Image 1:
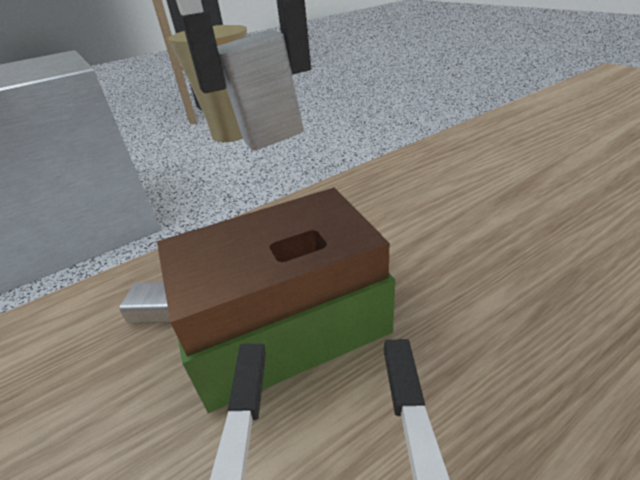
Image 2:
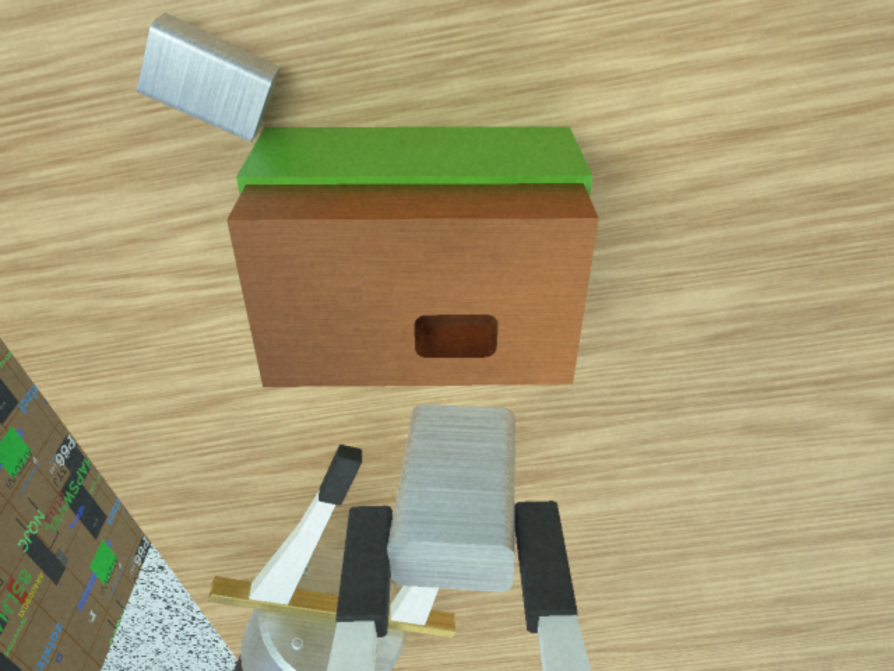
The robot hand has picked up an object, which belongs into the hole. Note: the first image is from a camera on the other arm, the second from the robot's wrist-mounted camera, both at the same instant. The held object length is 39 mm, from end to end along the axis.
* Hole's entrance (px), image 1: [298, 245]
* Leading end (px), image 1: [273, 135]
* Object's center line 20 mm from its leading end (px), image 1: [261, 90]
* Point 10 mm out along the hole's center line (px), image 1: [295, 229]
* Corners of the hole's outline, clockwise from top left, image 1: [267, 244], [315, 228], [329, 246], [278, 264]
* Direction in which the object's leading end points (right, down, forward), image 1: [0.18, 0.75, 0.64]
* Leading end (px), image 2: [463, 429]
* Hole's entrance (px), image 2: [456, 336]
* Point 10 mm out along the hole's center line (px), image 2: [456, 356]
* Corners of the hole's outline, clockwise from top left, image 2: [413, 315], [498, 314], [496, 357], [415, 358]
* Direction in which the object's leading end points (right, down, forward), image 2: [0.09, -0.60, 0.80]
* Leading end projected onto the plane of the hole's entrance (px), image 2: [457, 306]
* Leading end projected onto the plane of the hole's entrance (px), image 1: [290, 232]
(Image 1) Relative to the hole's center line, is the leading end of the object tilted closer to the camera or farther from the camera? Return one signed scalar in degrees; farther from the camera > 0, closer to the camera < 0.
2
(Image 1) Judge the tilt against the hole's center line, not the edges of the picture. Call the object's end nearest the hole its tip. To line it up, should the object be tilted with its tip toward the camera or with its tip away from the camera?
Tilt it 2° with its tip toward the camera.
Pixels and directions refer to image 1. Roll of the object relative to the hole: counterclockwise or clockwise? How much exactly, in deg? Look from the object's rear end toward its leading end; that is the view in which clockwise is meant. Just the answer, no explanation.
2° counterclockwise
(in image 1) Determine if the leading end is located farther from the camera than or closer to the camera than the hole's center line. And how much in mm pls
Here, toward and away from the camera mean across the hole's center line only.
11.8 mm farther
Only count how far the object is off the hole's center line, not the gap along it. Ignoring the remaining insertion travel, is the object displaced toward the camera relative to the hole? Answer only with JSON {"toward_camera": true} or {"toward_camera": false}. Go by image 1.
{"toward_camera": false}
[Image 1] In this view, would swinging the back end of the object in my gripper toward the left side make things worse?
Yes
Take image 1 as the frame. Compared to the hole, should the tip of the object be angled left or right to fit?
Left.
